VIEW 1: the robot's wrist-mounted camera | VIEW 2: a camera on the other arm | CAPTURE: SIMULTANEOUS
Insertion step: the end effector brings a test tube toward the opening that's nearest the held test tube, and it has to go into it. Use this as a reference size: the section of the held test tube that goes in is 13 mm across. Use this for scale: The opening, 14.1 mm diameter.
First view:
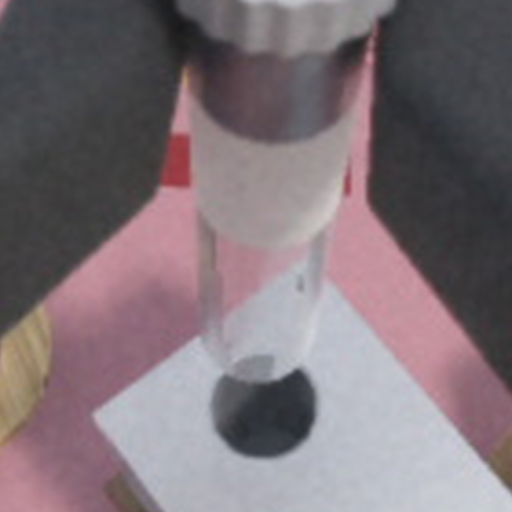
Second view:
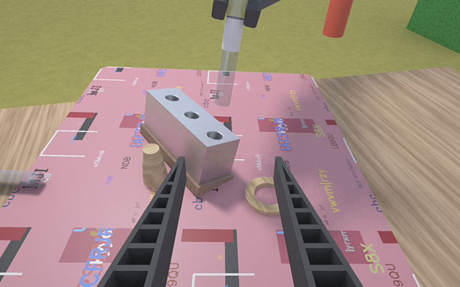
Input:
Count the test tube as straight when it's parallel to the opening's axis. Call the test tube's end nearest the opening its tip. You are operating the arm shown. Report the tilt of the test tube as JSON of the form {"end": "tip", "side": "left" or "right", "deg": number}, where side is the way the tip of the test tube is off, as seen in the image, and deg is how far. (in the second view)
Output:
{"end": "tip", "side": "right", "deg": 4}
